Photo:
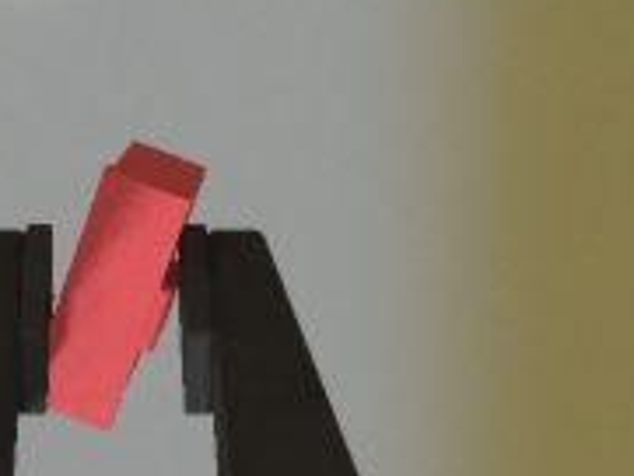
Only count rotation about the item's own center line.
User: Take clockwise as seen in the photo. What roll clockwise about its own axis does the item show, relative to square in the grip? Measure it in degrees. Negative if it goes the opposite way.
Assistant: 19.1
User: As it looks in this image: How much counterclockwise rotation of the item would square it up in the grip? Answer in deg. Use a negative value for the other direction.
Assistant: 19.1
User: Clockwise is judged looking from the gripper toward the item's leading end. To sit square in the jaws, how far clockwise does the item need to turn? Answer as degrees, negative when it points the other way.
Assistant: -19.1
